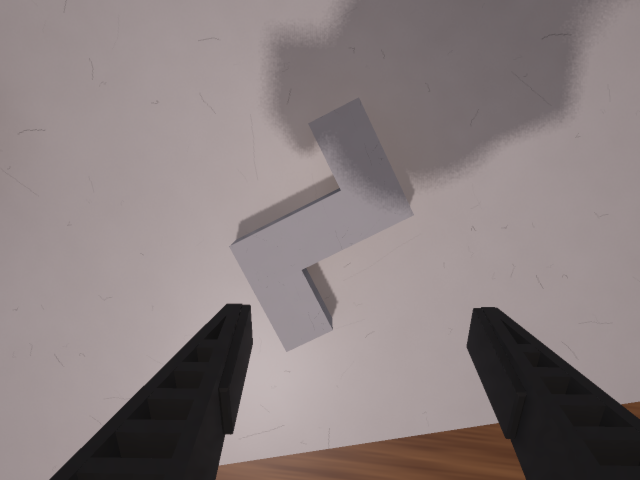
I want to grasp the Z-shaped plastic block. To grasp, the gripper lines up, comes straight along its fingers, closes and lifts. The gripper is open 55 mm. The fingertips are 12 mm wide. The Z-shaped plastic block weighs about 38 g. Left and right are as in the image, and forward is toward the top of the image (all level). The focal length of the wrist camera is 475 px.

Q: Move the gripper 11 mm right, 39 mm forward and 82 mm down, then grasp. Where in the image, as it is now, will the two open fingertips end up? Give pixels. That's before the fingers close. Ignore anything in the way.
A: [305, 163] and [440, 164]

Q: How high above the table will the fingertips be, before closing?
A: 7 mm

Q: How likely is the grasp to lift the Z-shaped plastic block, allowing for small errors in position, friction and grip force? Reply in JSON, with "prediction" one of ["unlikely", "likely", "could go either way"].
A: {"prediction": "likely"}

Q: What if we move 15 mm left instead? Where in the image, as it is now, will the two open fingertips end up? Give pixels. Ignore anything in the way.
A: [194, 323] and [410, 326]

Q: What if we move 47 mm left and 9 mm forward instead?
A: [64, 288] and [282, 292]

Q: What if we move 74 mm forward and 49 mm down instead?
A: [268, 57] and [436, 59]
